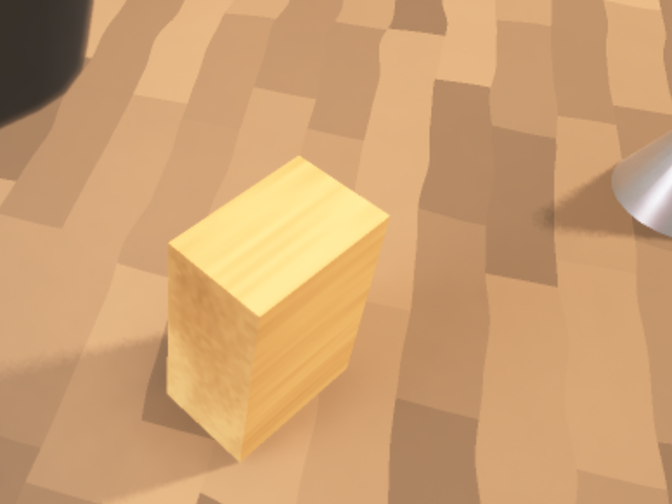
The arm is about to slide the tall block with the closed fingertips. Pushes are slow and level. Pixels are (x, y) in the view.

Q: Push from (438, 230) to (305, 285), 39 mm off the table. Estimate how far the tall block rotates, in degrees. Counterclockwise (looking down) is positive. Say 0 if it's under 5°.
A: 0
